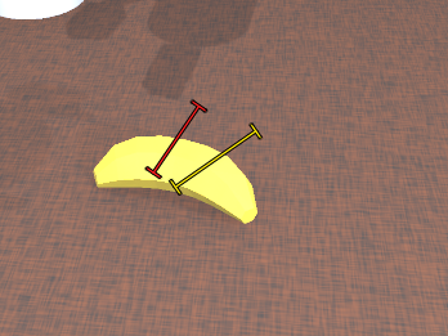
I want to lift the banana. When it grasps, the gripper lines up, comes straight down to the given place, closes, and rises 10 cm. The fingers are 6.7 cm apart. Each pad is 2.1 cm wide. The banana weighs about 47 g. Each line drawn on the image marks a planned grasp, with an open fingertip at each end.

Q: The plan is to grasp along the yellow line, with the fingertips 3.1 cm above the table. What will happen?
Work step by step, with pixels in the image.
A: Open fingertips: (175, 187) and (255, 131)
Way in: clear.
Between the pads: nothing. They close 0.4 cm short of it.
Answer: The fingers miss it, and close on air.
